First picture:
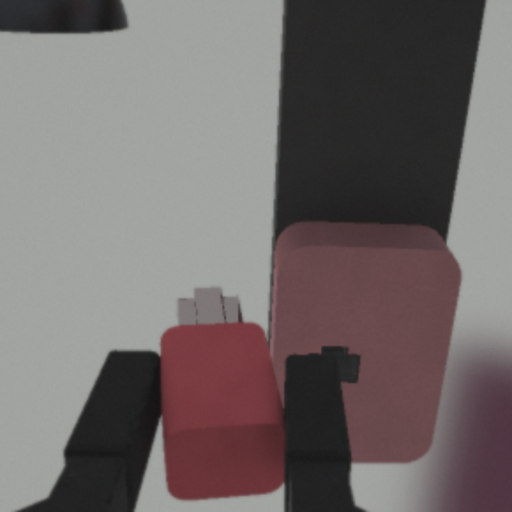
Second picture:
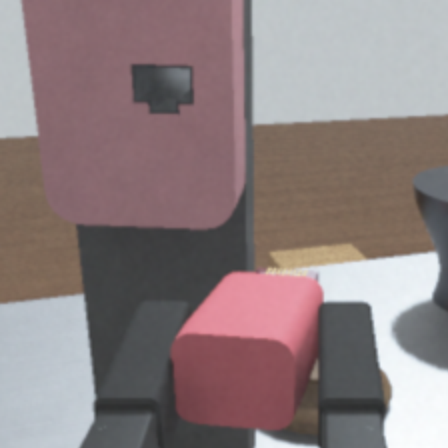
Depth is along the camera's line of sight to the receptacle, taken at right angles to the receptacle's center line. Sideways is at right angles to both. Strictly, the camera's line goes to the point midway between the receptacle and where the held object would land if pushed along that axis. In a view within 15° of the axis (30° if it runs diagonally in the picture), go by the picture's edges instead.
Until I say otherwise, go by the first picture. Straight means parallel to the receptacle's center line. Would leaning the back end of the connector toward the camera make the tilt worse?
No
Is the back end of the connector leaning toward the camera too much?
No
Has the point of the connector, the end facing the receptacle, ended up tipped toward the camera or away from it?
Toward the camera
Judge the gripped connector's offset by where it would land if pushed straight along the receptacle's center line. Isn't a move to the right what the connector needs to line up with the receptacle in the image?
Yes
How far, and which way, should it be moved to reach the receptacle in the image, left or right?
26.4 mm right
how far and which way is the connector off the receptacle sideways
26.4 mm left
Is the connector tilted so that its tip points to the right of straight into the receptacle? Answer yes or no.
no
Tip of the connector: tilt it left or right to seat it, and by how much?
Right by 5.8°
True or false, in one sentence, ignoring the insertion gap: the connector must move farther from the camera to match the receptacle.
True, it must move farther from the camera.
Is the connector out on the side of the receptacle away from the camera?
No
